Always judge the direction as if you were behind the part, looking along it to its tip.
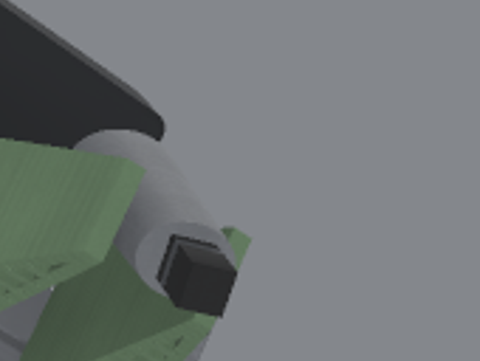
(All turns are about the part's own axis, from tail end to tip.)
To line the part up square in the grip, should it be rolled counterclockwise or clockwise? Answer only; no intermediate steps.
counterclockwise

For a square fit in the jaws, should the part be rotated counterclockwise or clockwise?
counterclockwise
